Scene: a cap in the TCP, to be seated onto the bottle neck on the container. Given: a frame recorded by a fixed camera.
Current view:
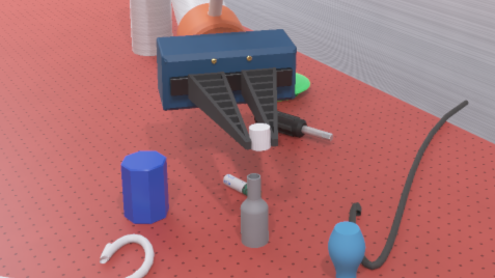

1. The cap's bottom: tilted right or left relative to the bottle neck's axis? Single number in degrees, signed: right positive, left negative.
+2
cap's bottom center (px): (260, 146)
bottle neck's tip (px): (253, 176)
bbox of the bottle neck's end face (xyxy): [247, 173, 260, 179]
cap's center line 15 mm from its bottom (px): (259, 129)
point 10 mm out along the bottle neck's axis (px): (253, 165)
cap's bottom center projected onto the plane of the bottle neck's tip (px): (260, 177)
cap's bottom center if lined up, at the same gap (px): (253, 146)
